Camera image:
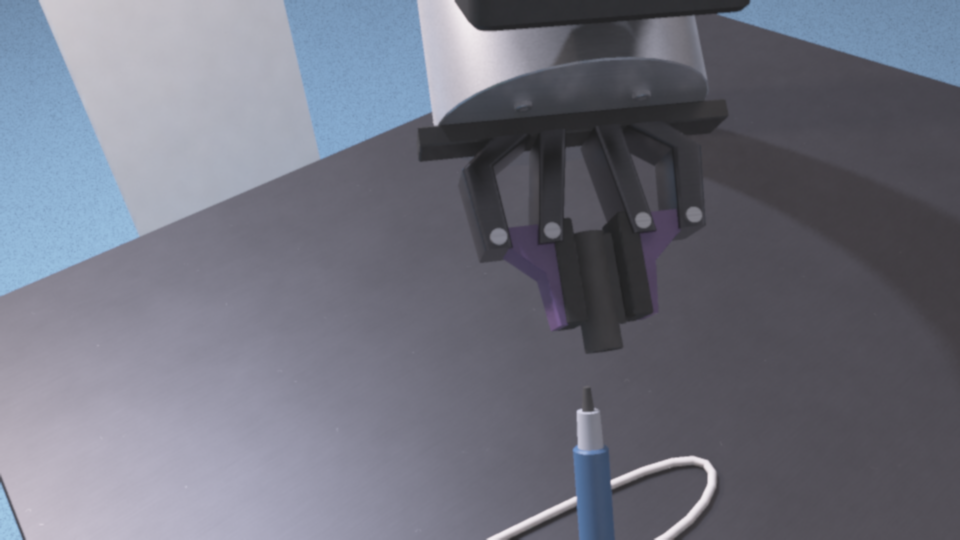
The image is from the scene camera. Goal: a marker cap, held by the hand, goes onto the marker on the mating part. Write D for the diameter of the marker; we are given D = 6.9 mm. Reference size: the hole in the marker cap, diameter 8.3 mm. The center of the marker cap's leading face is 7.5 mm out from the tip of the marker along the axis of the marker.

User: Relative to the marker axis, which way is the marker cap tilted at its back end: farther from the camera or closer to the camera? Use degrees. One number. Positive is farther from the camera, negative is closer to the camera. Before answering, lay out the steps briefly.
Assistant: If it were straight, the marker cap would be seen about 80° from end-on
It's seen about 93° from end-on
Its back end leans 93 - 80 = 13° farther from the camera, so its leading end points closer to the camera
Answer: 13

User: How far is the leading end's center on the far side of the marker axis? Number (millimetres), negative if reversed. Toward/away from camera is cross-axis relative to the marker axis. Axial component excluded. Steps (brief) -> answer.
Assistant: Leading end at (604, 350), marker at (586, 387)
Gap along the axis ≈ 7.5 mm
Pushed straight on, it lands at (606, 376)
Its miss has a component of 9.1 px farther from the camera
Scale that way ≈ 0.75 px/mm
Offset = 9.1 / 0.75 = 12.1 mm
Answer: 12.1

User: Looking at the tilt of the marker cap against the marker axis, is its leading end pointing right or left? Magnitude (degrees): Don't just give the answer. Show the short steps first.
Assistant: Leading end at (604, 350)
30 mm back along its center line: (587, 248)
If it were straight, that would be at (597, 245)
The difference has a component of 9.9 px left
At about 3.52 px/mm, that's 9.9 / 3.52 = 2.8 mm
Its back end leans asin(2.8 / 30) = 5° that way, so its leading end points right
Answer: 5 degrees right
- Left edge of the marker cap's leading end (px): (585, 353)
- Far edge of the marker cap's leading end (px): (604, 351)
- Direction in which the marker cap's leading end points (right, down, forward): [0.14, 0.98, -0.17]
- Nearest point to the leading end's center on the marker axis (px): (584, 359)
